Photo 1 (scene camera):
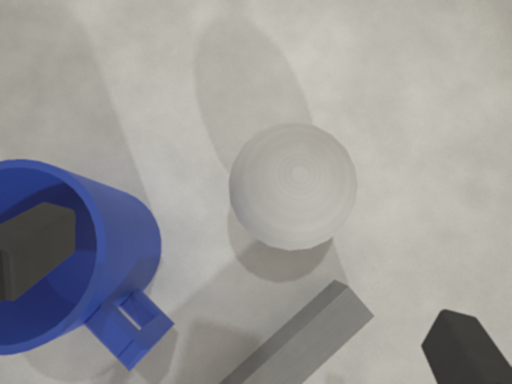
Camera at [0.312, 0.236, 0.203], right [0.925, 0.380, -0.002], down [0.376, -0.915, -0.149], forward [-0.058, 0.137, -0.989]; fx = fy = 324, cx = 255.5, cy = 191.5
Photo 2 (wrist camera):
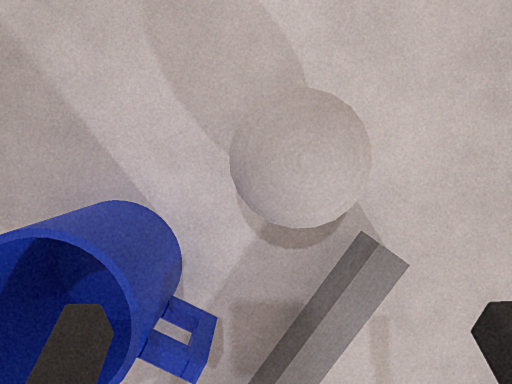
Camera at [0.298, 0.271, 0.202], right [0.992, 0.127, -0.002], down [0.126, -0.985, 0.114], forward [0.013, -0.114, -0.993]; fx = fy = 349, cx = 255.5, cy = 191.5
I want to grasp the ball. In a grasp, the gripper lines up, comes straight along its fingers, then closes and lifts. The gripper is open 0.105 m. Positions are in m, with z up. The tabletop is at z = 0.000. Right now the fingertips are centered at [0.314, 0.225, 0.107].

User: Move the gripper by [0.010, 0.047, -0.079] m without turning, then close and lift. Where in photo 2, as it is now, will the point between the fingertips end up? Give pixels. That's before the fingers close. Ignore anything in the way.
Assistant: [308, 155]

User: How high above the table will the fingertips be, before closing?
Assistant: 0.028 m

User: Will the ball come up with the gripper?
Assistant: Yes

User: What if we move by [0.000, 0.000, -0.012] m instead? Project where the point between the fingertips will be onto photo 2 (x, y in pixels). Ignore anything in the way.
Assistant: [289, 300]
